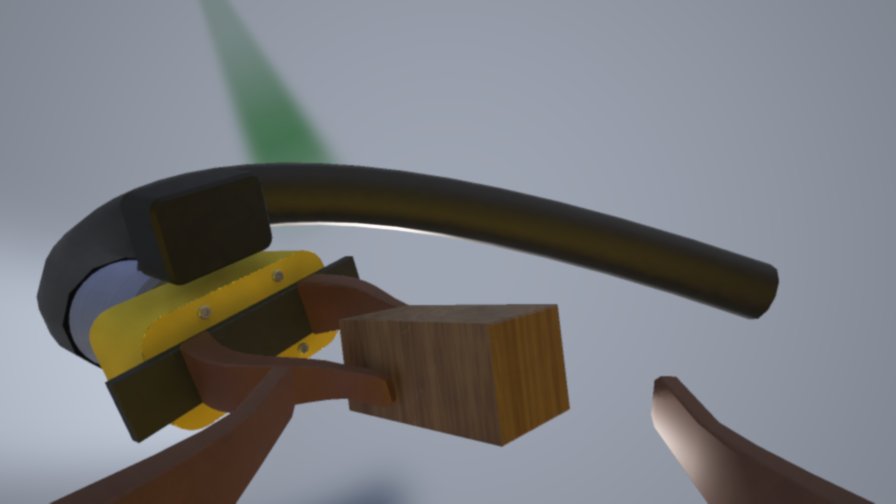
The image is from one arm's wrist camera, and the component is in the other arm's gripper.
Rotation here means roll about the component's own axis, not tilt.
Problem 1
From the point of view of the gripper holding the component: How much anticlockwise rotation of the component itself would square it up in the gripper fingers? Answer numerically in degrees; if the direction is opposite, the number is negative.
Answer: -17
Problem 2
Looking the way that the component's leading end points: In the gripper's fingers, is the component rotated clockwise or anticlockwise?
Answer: Anticlockwise
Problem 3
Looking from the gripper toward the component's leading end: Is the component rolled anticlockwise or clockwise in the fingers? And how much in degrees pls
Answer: 17 degrees anticlockwise
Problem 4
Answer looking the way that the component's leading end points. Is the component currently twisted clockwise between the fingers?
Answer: No
